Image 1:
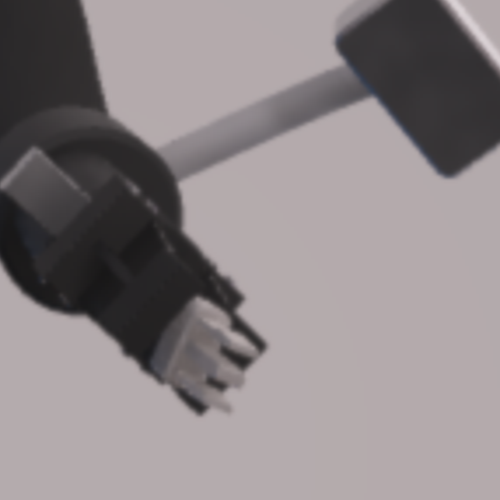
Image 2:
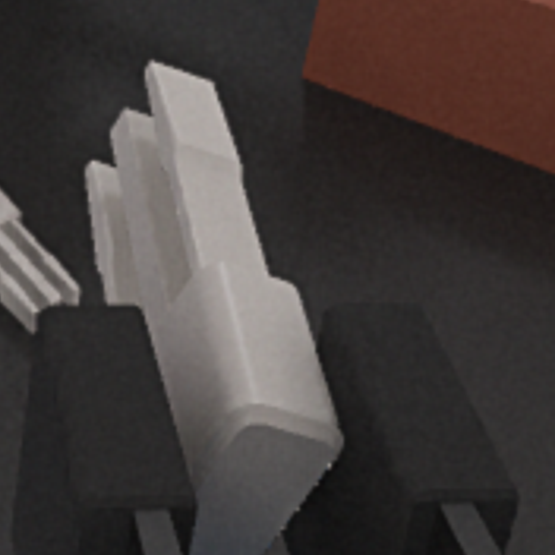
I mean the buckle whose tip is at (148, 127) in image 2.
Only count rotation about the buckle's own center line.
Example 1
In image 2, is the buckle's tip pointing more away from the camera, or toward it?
away
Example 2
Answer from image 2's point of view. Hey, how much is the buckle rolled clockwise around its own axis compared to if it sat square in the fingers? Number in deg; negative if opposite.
19
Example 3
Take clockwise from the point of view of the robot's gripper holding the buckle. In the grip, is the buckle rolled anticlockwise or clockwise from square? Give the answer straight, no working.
clockwise
